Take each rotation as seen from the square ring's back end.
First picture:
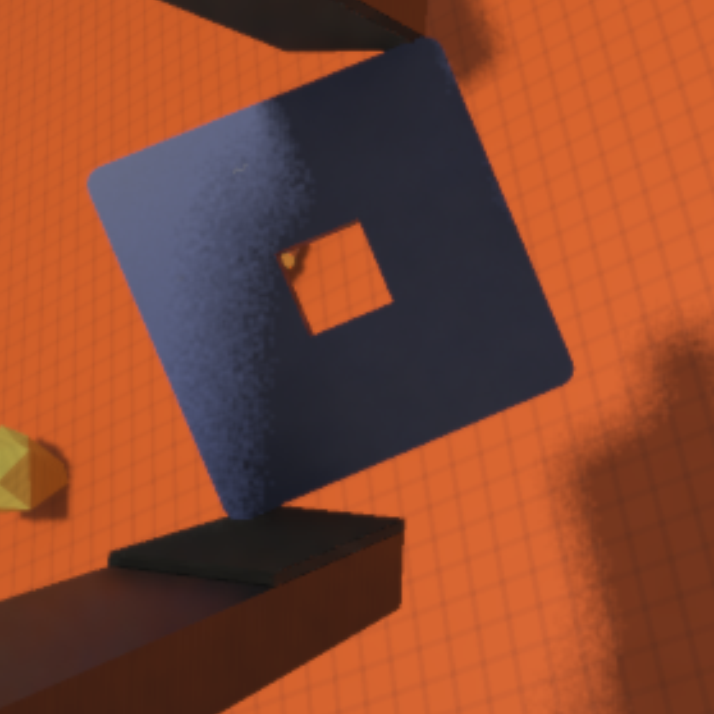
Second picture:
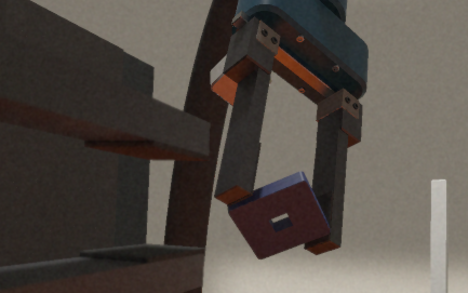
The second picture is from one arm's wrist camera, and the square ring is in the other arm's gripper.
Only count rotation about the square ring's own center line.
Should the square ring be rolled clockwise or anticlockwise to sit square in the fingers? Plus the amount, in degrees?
Clockwise, 25°
